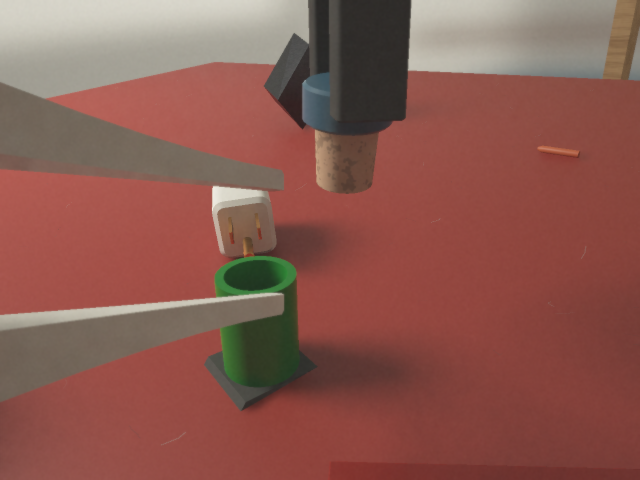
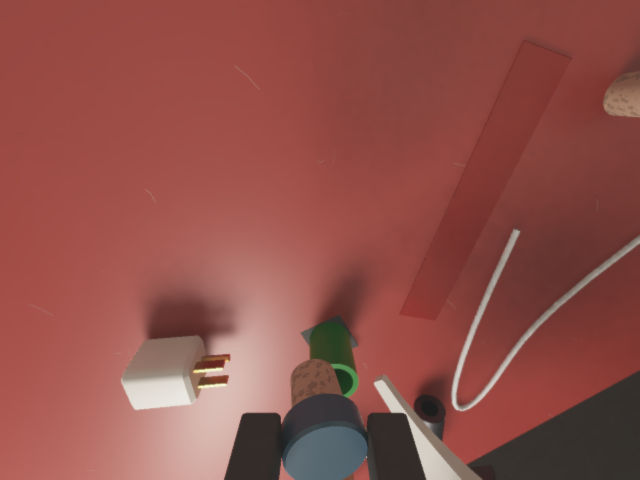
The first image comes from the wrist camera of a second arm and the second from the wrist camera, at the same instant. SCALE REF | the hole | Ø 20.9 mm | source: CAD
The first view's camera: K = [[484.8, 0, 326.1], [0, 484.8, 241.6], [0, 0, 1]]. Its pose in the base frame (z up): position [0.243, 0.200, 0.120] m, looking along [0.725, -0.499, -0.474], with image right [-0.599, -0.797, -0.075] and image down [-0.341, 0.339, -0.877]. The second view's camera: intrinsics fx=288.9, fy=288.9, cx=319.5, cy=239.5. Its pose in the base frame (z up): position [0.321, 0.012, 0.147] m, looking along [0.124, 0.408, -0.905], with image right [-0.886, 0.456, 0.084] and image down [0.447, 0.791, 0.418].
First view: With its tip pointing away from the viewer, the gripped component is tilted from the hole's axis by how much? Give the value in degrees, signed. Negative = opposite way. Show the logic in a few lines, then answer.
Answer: If it were straight, the gripped component would be seen about 72° from end-on
It's seen about 65° from end-on
Its rear end leans 72 - 65 = 7° toward the viewer, so its tip points away from the viewer
So: 7
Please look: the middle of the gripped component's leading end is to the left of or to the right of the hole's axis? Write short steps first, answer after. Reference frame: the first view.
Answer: Tip at (344, 181), hole at (255, 274)
Gap along the axis ≈ 26.4 mm
Pushed straight in, it lands at (343, 251)
Its miss has a component of 88.1 px to the right
Scale that way ≈ 2.9 px/mm
Offset = 88.1 / 2.9 = 30.4 mm
So: Right
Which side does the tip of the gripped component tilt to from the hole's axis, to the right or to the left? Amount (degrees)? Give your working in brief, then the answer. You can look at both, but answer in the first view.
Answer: Tip at (344, 181)
10 mm back along its center line: (345, 153)
If it were straight, that would be at (344, 152)
The difference has a component of 0.7 px to the right
At about 3.04 px/mm, that's 0.7 / 3.04 = 0.2 mm
Its rear end leans asin(0.2 / 10) = 1° that way, so its tip points to the left
So: 1° left
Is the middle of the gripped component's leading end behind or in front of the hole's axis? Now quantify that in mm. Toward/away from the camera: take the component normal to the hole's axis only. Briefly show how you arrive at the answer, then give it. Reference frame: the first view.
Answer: The first view: tip at (344, 181), hole at (255, 274)
The second view: tip at (312, 377), hole at (334, 383)
Let g be the gap along the axis, d the offset away from the first view's camera, and s the offset to the right in the first view
s ≈ 30.3 mm
In the first view it looks 28.8 mm out along the axis: 0.88 g + 0.48 d - 0.05 s = 28.8
In the second view it looks -8.7 mm across the axis (right is positive): -0.98 d + 0.2 s = -8.7
Solving: g = 26.2 mm, d = 15.1 mm
So: 15.1 mm behind
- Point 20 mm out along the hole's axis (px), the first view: (251, 218)
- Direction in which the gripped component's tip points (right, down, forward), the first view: [-0.03, 0.85, 0.53]
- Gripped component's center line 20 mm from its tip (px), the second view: (320, 420)
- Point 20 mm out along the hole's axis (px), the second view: (338, 416)
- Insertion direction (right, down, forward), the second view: [-0.04, -0.34, 0.94]
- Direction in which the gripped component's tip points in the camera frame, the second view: [-0.16, -0.33, 0.93]
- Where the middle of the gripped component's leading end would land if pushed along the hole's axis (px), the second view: (311, 336)
